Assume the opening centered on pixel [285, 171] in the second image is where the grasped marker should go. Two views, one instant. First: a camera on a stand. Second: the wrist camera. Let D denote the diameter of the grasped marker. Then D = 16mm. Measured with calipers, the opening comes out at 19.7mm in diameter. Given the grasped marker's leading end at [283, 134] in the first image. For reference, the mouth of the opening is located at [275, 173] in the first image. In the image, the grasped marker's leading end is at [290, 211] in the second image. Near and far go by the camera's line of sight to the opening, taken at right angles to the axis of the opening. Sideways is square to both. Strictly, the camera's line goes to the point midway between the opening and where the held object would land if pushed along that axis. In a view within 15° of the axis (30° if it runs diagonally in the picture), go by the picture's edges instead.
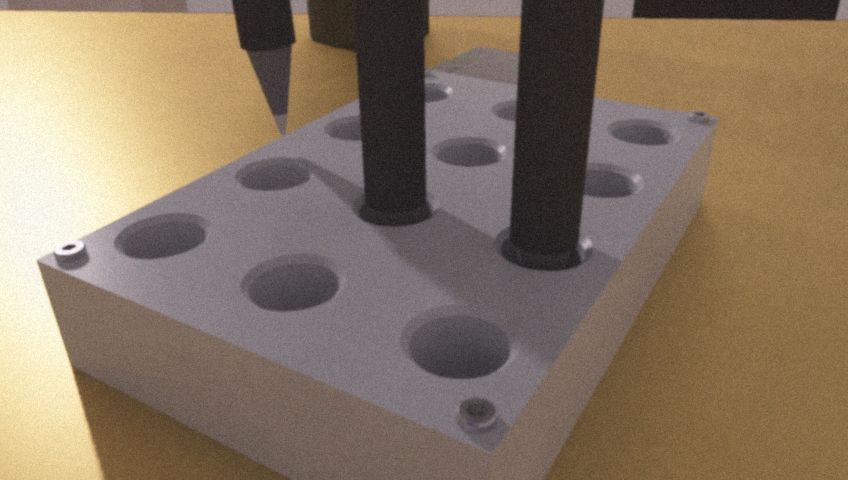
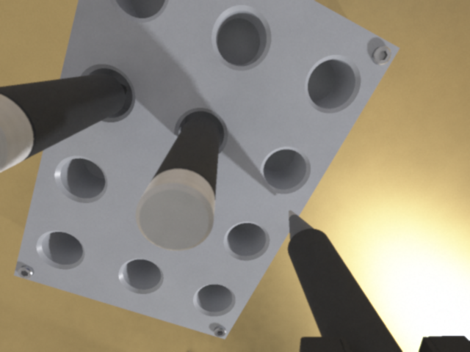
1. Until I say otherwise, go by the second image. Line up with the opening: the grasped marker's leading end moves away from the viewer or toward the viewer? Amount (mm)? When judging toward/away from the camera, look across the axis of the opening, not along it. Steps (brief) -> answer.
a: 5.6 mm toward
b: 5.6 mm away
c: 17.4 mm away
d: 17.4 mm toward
The second image: leading end at [290, 211], opening at [285, 171]
The first image: leading end at [283, 134], opening at [275, 173]
Let g be the gap along the axis, d the offset away from the second image's camera, and s the offset to the right in the second image
s ≈ -5.8 mm
In the second image it looks 17.6 mm out along the axis: 0.4 g + 0.92 d + 0.05 s = 17.6
In the first image it looks 11.5 mm out along the axis: 0.91 g + 0.4 d - 0.05 s = 11.5
Solving: g = 4.7 mm, d = 17.4 mm
Final answer: d
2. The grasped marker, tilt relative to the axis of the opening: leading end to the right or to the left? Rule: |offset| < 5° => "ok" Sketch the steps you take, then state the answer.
Leading end at [290, 211]
50 mm back along its center line: [330, 289]
If it were straight, that would be at [323, 290]
The difference has a component of 7.3 px to the right
At about 3.31 px/mm, that's 7.3 / 3.31 = 2.2 mm
Its back end leans asin(2.2 / 50) = 3° that way, so its leading end points to the left
Final answer: ok
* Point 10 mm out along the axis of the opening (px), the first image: [271, 140]
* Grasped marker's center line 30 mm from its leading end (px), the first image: [267, 35]
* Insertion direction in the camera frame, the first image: [0.02, 0.87, 0.49]
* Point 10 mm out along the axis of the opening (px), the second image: [289, 179]
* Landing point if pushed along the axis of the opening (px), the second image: [288, 207]
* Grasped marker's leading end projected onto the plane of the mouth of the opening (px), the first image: [285, 148]
